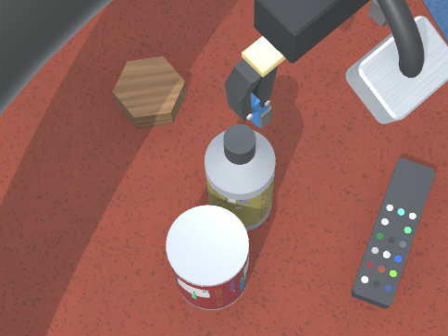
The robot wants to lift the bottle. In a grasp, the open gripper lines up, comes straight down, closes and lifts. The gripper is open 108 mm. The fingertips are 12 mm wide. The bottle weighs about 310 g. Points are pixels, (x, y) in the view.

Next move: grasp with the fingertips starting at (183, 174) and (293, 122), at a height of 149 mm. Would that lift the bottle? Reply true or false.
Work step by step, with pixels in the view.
Way in: clear.
The fingers overlap it by 21 mm from their tips.
Width at the pads: 27 mm
Once gripped, the pads press on it head-on.
Weight: about 310 g
Center of mass: (240, 178), 0 mm horizontally from the middle of where it's gripped
The pads can hold that.
Answer: true
